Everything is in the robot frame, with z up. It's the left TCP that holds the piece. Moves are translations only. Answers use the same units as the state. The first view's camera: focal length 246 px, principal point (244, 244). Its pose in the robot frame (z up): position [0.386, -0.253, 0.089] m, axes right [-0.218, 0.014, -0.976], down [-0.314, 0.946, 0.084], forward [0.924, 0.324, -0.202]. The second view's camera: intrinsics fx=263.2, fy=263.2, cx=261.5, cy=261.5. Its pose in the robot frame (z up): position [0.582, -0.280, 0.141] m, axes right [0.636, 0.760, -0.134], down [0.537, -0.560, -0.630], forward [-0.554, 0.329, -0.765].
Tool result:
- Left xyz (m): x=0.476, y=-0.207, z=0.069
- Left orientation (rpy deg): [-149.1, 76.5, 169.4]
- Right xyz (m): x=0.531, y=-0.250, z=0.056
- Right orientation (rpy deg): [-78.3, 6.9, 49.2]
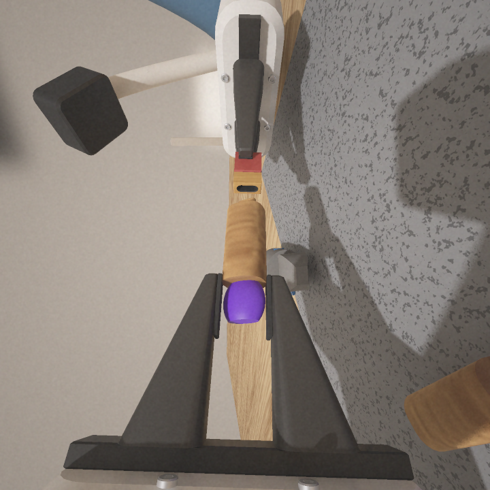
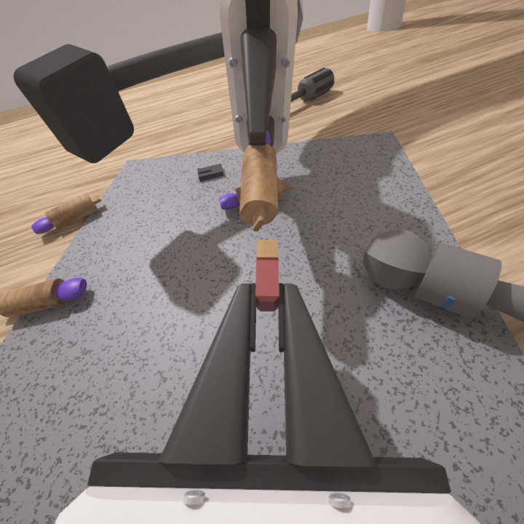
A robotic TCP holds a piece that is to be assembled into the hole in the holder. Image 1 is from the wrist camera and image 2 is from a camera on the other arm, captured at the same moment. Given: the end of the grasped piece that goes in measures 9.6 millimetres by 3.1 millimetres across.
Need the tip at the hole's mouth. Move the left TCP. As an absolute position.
x=0.487, y=-0.212, z=0.066
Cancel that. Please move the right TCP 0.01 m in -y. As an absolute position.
x=0.531, y=-0.260, z=0.056
